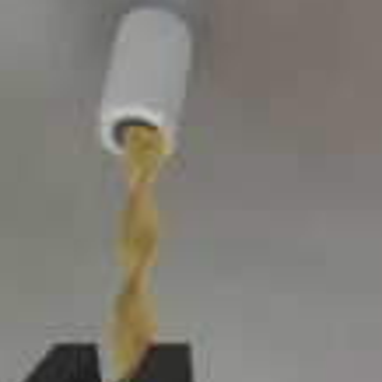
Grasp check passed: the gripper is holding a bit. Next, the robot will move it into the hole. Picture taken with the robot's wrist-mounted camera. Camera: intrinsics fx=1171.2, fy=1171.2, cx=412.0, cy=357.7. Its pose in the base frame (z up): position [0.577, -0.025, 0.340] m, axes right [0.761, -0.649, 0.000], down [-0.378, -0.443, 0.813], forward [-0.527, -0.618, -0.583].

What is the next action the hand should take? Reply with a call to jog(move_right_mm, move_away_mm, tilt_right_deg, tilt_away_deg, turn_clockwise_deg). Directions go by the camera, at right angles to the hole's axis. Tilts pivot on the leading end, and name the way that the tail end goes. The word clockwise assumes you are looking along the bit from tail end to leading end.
jog(-1.5, 1.4, -5, -8, 0)

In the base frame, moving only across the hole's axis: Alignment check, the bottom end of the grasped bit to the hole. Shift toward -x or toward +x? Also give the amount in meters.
0.002 m -x

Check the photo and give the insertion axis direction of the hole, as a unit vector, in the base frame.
[0.00, 0.00, -1.00]

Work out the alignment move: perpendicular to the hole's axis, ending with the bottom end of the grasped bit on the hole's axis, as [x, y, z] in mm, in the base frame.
[-2.0, 0.5, 0.0]
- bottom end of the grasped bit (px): (146, 134)
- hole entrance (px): (136, 135)
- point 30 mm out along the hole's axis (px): (108, 277)

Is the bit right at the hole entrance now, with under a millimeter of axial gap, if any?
yes
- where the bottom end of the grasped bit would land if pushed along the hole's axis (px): (146, 131)
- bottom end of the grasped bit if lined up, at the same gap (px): (136, 138)
